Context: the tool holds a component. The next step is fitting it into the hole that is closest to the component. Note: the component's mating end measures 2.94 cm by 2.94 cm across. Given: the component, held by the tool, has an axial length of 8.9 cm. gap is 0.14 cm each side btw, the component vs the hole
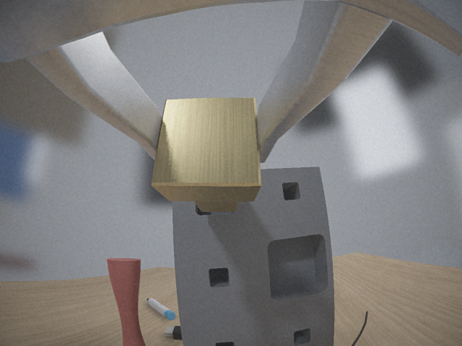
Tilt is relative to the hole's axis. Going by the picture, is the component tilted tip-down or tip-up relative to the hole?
tip-down
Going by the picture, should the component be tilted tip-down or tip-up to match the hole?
tip-up
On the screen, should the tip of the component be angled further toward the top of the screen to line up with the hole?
Yes
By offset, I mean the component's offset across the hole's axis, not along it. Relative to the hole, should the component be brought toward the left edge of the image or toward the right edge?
It should be brought toward the left edge.
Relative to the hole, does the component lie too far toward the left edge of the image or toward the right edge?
It lies too far toward the right edge.
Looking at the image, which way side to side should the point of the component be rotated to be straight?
Left
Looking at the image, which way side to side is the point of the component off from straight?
Right
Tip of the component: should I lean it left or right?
Left.
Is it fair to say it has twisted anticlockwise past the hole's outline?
No
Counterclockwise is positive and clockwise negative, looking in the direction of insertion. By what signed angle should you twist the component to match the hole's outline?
+4°
